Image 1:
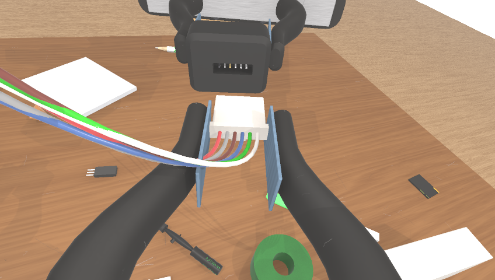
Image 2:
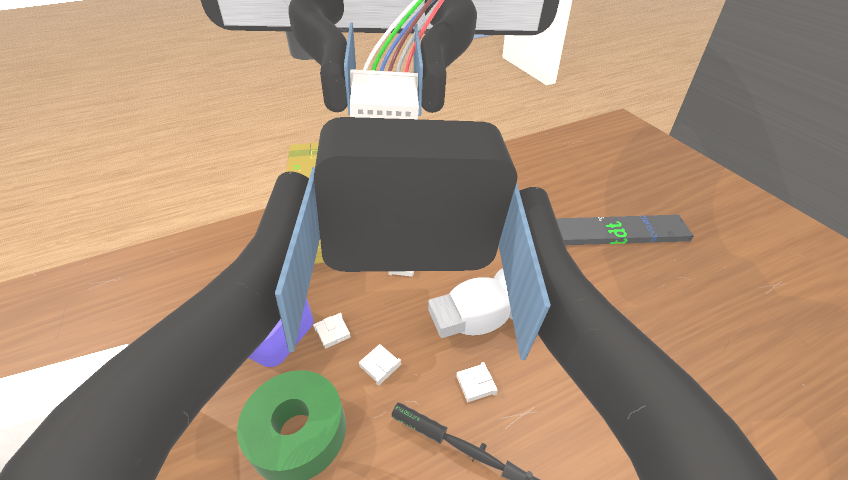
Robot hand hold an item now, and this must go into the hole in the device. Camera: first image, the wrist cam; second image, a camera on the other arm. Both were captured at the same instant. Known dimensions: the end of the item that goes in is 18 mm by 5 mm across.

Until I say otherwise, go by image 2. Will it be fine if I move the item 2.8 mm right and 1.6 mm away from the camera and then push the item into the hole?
Yes. It's already straight, so go ahead.
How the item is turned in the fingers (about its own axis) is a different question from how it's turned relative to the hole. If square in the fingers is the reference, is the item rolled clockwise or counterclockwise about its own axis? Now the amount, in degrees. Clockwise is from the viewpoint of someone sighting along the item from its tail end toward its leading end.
2.8° counterclockwise
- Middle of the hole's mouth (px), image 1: (232,69)
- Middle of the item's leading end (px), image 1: (239,101)
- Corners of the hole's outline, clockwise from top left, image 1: (212,62), (253,64), (252,74), (212,73)
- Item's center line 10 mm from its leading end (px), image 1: (239,117)
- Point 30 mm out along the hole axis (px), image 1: (231,110)
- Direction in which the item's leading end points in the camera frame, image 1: [-0.01, -0.69, 0.73]
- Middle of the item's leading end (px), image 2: (384,112)
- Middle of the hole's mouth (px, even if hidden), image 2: (400,174)
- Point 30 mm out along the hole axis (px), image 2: (394,110)
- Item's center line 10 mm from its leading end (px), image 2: (384,94)
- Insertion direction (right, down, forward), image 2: [0.09, 0.69, -0.71]
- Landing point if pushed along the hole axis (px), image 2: (387,169)
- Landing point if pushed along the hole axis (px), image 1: (239,66)
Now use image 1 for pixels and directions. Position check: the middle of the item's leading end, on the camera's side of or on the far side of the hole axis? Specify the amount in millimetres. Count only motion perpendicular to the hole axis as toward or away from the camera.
1.2 mm to the camera's side
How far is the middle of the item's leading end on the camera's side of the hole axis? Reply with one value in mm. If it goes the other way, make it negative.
+1.2
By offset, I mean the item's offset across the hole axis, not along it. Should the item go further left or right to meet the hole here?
left
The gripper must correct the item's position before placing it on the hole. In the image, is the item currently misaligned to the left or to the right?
To the right
